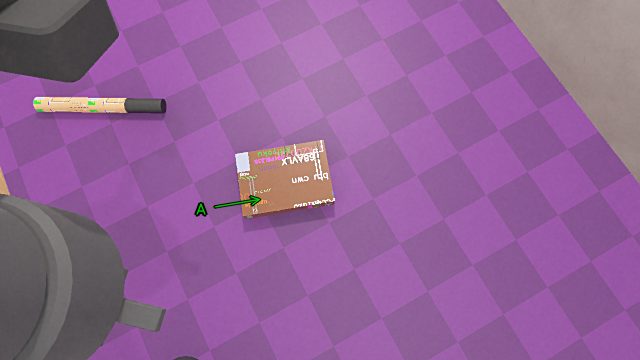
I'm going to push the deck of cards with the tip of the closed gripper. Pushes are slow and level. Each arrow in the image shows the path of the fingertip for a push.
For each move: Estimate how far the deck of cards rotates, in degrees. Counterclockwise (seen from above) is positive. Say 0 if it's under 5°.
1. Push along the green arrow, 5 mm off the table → 8
